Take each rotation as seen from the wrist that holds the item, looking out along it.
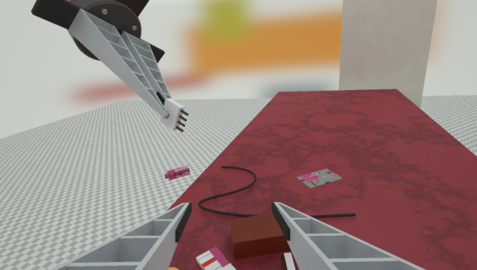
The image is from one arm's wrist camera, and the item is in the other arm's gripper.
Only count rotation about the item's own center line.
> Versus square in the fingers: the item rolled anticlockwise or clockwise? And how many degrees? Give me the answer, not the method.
Clockwise, 15 degrees
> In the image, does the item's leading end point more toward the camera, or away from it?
Toward
